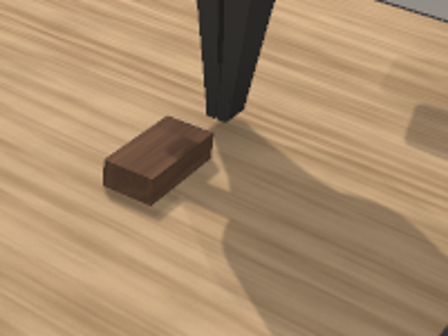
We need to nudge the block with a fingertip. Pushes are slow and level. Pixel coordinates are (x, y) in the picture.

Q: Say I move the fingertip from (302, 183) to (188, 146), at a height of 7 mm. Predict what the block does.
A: It slides, and turns counterclockwise by about 20° (seen from above).
